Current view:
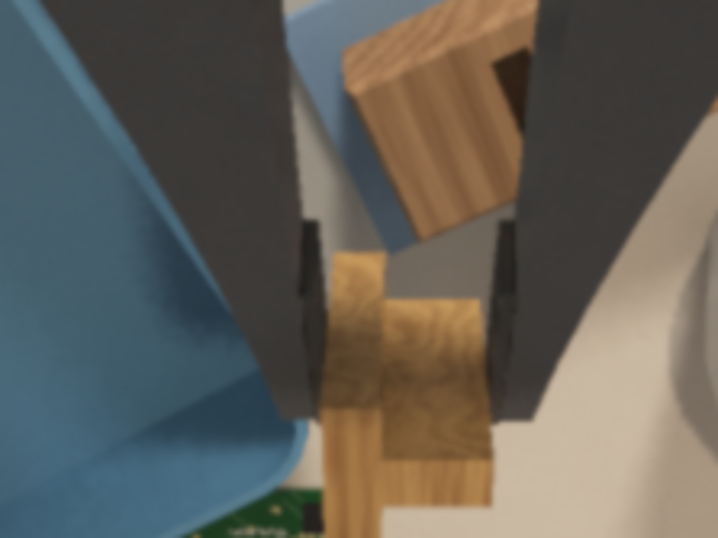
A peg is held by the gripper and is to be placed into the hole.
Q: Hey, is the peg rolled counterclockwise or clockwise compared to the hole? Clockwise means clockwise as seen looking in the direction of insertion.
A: clockwise
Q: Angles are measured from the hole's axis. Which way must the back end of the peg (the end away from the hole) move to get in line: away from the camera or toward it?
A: Away from the camera
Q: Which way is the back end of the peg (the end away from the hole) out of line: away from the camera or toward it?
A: Toward it
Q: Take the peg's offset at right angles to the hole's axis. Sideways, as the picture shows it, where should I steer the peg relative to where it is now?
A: Further right
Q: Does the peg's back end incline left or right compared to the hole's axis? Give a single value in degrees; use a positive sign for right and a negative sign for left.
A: -3
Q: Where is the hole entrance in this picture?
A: [563, 90]
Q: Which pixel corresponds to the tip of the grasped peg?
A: [407, 320]
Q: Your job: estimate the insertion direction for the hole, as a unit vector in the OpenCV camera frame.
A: [-0.05, -0.64, 0.77]
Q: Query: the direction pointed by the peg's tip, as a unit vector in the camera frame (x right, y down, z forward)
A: [0.01, -0.62, 0.78]
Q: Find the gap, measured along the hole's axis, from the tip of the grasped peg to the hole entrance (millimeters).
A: 84 mm
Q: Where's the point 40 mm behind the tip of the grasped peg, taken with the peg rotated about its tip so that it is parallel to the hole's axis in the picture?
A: [425, 468]
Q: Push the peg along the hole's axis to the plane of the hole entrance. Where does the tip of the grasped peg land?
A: [382, 115]
